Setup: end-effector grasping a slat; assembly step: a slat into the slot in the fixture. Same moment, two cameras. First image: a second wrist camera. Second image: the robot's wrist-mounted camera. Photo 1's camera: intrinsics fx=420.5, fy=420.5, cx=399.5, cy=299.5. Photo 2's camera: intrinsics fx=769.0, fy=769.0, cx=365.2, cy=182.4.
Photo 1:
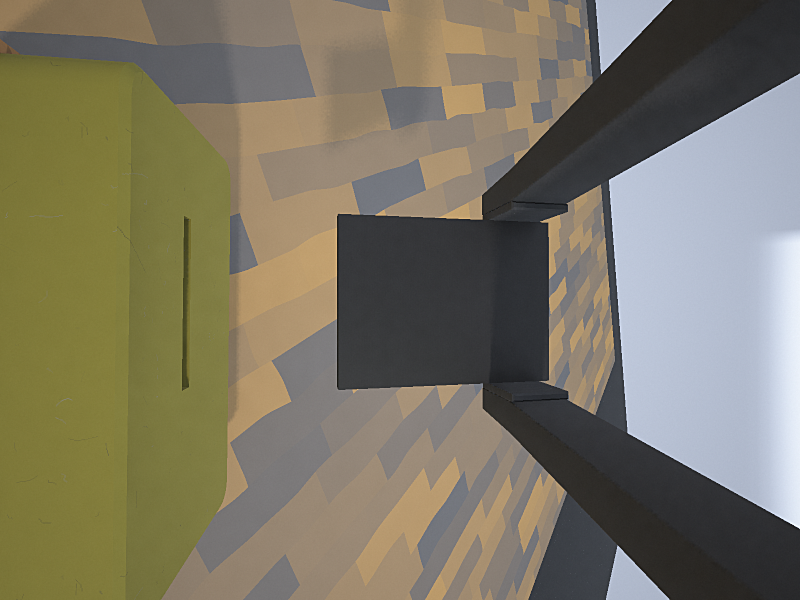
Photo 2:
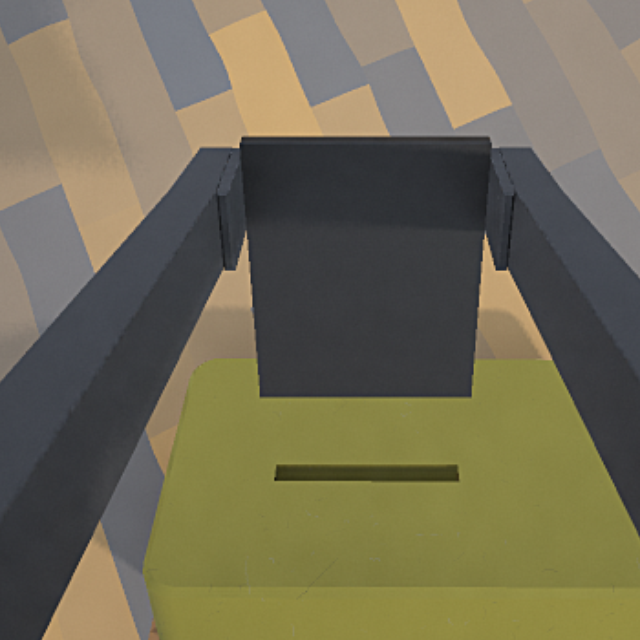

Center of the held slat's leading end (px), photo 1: (337, 301)
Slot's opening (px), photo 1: (186, 303)
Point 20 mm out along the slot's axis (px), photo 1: (261, 304)
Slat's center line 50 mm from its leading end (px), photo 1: (515, 301)
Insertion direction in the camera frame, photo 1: [-0.99, -0.01, -0.11]
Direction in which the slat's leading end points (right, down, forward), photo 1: [-0.98, 0.00, -0.21]
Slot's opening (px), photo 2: (367, 472)
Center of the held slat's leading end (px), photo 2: (365, 393)
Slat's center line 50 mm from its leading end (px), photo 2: (365, 187)
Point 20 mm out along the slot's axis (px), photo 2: (368, 419)
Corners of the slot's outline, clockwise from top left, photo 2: (276, 464), (457, 464), (459, 481), (274, 481)
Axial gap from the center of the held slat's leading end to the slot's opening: 41.3 mm
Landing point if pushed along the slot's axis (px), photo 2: (363, 511)
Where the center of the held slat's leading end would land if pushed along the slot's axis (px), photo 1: (169, 299)
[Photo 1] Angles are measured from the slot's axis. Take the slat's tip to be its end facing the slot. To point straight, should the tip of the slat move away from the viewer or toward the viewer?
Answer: away
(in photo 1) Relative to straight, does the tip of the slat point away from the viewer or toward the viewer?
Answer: toward
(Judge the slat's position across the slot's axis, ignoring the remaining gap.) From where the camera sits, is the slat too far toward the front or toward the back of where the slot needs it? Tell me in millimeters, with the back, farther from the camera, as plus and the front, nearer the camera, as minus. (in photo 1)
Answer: -11.1 mm
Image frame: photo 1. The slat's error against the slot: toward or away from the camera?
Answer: Toward
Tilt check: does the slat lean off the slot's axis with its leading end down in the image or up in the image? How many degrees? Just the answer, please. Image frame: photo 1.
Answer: Down, 1 deg
